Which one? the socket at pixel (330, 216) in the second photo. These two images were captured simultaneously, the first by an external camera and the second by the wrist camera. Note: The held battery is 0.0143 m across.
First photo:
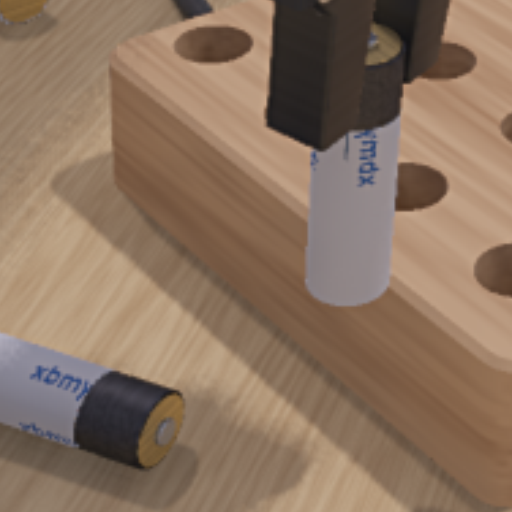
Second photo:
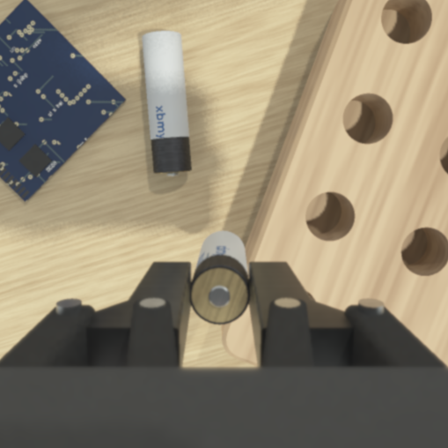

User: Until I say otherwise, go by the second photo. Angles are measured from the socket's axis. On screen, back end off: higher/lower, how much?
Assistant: Lower, 3°

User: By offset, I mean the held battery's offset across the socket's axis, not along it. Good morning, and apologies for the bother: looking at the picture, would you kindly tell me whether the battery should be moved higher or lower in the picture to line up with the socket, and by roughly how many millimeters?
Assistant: Higher, by 11 mm

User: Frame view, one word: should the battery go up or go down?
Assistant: up

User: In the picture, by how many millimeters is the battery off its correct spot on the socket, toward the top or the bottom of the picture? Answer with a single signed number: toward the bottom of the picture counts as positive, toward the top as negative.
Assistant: +11 mm

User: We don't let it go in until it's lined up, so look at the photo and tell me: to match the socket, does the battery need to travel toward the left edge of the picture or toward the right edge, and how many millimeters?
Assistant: Toward the right edge, 35 mm

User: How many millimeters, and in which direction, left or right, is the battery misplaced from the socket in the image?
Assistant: 35 mm, left
